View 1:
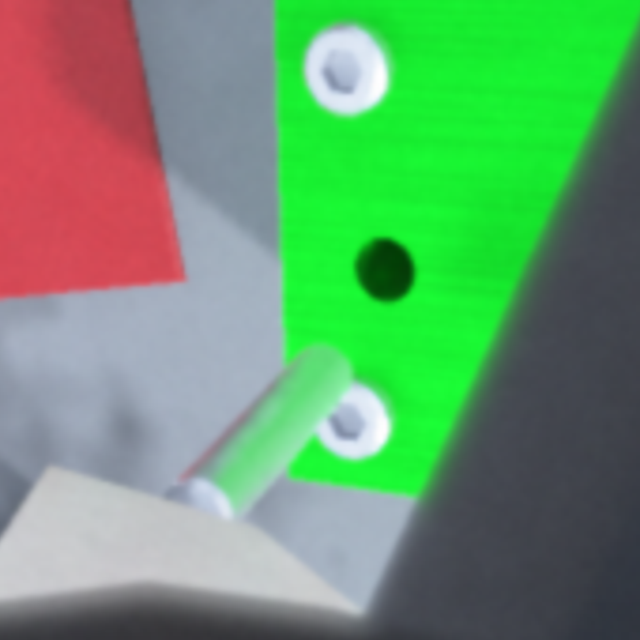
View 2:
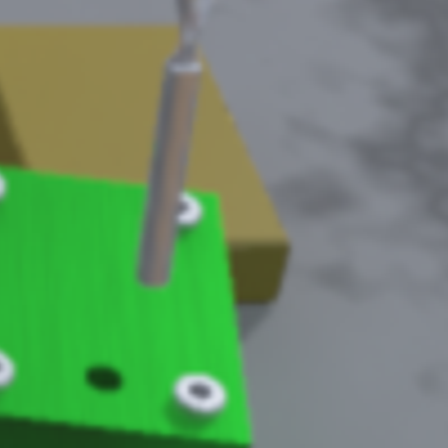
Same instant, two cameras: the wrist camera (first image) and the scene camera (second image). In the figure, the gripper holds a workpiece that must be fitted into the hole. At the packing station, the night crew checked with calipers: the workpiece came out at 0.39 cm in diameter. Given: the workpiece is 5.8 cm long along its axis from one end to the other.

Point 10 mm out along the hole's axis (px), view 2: [120, 307]
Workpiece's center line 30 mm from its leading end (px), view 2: [189, 26]
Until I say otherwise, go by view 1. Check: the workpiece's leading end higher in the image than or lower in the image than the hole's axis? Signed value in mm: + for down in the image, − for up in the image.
2.8
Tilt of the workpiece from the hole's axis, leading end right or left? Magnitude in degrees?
Left, 11°
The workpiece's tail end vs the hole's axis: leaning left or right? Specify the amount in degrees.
Right, 11°
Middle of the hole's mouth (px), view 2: [104, 378]
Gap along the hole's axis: 12.6 mm
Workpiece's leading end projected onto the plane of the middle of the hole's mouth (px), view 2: [129, 371]
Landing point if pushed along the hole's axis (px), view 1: [407, 315]
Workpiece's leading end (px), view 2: [151, 282]
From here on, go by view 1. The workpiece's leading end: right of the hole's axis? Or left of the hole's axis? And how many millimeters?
Right, 1.8 mm
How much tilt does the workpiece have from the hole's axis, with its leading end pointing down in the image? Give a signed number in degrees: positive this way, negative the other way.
3
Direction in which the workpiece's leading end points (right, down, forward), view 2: [-0.11, 0.96, 0.28]
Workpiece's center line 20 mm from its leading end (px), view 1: [228, 479]
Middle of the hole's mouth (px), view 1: [384, 270]
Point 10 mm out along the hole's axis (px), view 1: [317, 313]
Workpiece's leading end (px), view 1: [323, 373]
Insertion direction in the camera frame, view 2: [-0.15, 0.88, 0.45]
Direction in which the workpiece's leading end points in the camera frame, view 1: [0.34, -0.42, 0.84]
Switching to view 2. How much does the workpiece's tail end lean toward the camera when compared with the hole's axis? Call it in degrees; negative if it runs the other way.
-11
